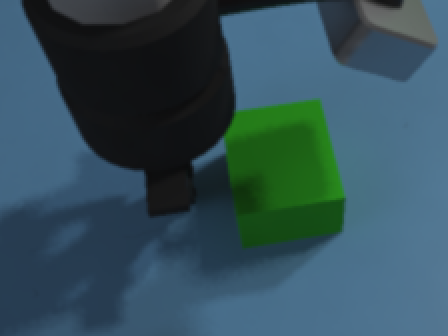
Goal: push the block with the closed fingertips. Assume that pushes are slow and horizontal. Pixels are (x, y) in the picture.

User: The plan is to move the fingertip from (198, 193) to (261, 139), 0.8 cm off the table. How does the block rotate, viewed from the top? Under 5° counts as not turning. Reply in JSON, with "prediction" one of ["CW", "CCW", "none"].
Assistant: {"prediction": "CW"}
